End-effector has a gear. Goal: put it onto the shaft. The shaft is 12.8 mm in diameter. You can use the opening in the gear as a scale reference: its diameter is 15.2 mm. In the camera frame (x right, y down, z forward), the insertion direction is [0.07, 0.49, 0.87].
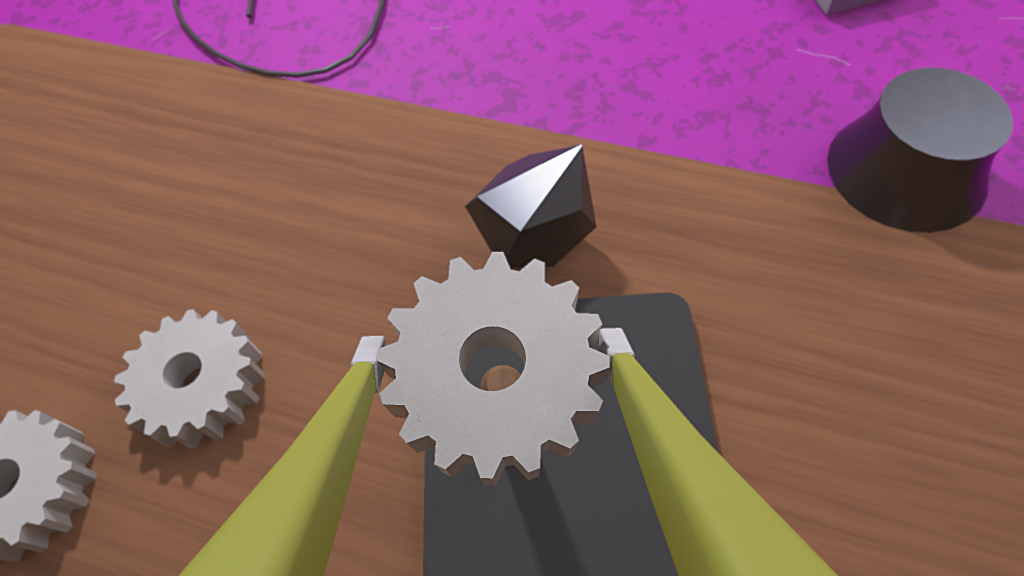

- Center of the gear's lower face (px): [495, 375]
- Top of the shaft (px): [501, 382]
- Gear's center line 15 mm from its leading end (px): [492, 358]
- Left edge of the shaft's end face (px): [487, 386]
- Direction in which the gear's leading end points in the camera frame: [0.02, 0.37, 0.93]
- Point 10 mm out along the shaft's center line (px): [498, 369]
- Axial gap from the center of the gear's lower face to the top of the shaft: 32 mm
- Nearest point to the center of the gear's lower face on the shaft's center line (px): [491, 336]
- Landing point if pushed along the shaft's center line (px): [505, 417]
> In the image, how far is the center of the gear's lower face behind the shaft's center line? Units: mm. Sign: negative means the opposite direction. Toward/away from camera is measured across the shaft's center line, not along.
-11
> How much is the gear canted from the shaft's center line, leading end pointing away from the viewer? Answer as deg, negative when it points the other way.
8
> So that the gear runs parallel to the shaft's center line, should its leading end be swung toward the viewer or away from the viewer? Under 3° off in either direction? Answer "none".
Toward
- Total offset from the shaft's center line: 11 mm
